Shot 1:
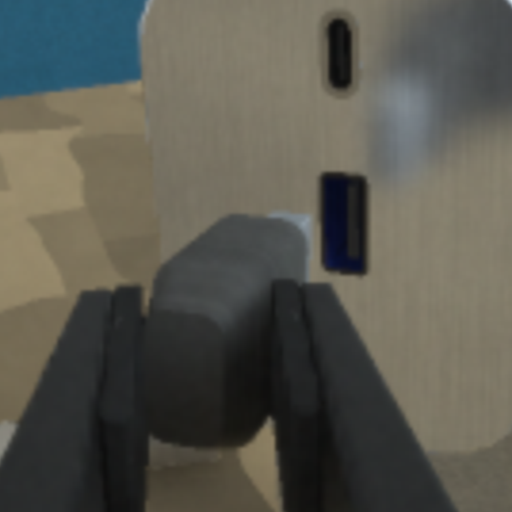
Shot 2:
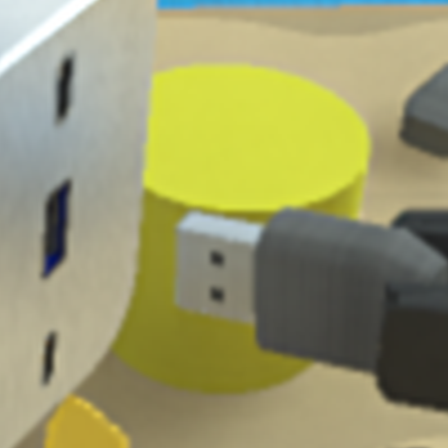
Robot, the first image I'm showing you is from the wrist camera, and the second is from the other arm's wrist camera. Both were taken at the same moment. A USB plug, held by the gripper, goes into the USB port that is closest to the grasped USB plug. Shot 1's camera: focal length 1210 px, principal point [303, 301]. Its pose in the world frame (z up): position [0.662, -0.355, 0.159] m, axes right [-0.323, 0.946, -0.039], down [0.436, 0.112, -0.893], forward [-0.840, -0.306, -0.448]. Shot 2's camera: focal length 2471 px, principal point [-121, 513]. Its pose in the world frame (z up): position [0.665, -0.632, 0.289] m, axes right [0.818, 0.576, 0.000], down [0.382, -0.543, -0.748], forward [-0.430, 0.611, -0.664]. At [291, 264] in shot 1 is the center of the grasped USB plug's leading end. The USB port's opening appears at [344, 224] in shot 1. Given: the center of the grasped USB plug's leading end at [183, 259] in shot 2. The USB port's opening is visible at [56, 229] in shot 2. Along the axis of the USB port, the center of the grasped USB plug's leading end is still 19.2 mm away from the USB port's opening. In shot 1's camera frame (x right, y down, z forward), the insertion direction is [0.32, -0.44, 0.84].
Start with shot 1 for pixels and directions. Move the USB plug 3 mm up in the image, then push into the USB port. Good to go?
No. That move goes the wrong way. Tilt the USB plug's back end 4° left and 8° down in the image, pivoting on its tip. Move the USB plug 3 mm down in the image. Then push it straight in.
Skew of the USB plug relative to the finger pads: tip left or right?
Right
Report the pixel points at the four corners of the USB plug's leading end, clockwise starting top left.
[273, 210], [312, 214], [308, 317], [270, 313]
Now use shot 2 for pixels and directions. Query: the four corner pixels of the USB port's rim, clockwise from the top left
[48, 198], [68, 181], [63, 258], [43, 276]
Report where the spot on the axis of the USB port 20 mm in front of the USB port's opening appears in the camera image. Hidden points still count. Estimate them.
[187, 280]
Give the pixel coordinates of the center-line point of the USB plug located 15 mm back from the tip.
[292, 282]
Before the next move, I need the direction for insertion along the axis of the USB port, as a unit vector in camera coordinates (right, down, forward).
[-0.82, -0.38, 0.43]
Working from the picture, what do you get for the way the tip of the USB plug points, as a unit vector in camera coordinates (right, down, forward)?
[-0.85, -0.24, 0.47]
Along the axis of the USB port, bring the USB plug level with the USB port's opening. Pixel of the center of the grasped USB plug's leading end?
[56, 210]
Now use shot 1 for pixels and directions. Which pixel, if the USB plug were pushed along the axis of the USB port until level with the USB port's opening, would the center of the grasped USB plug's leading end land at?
[342, 201]
